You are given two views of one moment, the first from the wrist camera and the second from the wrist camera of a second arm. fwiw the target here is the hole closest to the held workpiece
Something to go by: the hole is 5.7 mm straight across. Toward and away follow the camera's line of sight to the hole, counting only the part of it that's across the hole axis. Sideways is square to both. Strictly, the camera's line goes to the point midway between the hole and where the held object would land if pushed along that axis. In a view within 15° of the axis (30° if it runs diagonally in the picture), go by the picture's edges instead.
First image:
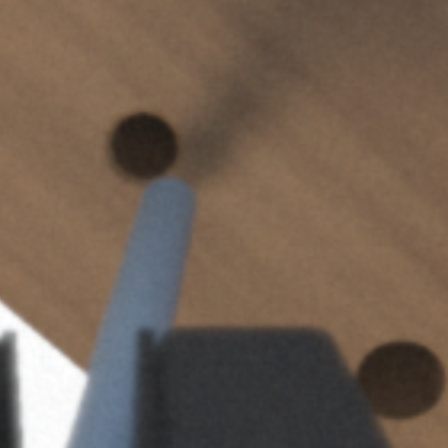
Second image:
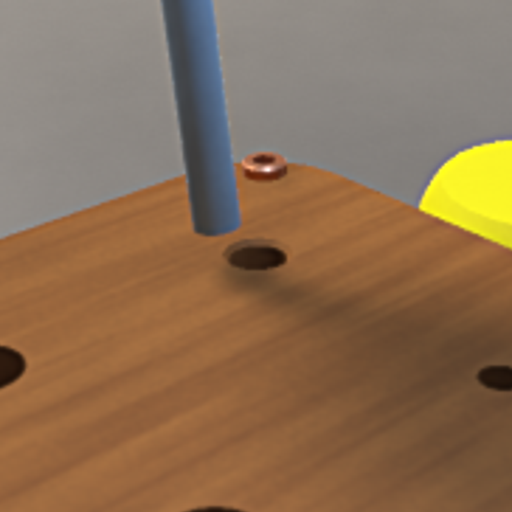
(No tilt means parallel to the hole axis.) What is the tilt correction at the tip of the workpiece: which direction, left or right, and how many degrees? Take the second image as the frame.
Left, 5°

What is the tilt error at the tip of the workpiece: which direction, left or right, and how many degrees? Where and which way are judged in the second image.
Right, 5°

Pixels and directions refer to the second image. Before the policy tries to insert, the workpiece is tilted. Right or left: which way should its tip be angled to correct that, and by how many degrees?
Left, 5 degrees

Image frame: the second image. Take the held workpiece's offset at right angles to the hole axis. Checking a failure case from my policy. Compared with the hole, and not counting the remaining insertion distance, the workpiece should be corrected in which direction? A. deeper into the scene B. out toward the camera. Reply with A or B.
A

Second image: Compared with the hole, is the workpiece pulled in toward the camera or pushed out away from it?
Pulled in

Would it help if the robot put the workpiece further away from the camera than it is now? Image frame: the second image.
Yes

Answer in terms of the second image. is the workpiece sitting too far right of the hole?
no

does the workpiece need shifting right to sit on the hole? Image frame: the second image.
yes
